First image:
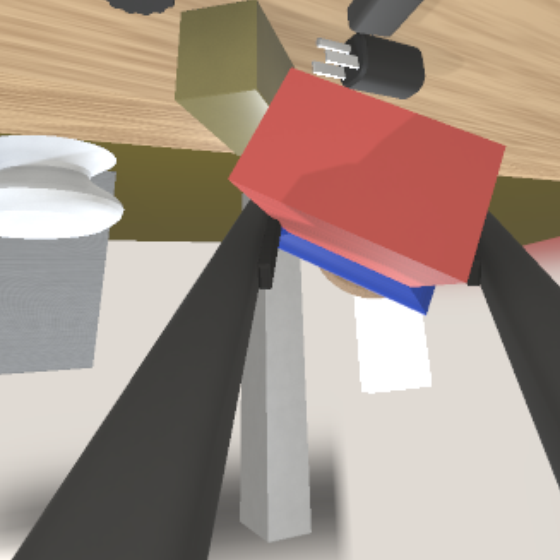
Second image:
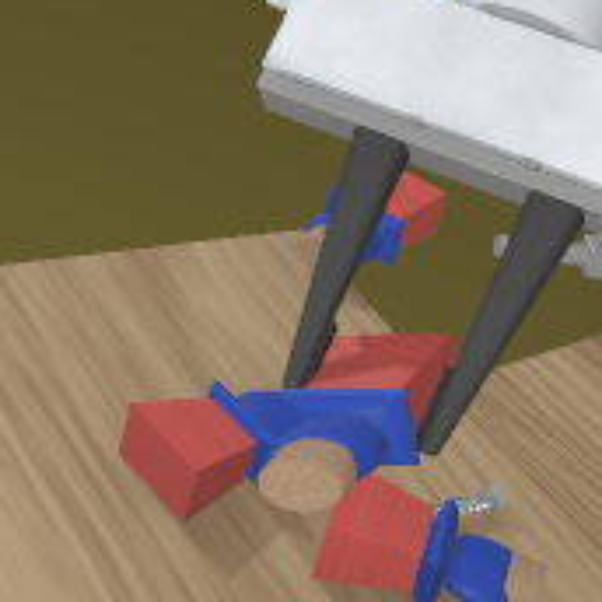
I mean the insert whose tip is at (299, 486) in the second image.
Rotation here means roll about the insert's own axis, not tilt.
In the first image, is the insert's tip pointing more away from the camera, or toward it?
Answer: Away
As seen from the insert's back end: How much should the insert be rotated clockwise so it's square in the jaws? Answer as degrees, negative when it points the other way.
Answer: -25
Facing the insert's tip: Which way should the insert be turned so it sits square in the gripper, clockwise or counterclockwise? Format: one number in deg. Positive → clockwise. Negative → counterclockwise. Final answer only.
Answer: 25
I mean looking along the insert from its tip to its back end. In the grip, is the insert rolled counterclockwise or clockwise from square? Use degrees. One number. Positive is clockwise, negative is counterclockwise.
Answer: -25
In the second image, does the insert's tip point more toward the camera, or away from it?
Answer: Toward
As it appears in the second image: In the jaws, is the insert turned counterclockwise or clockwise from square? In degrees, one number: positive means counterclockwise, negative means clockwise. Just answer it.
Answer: 25
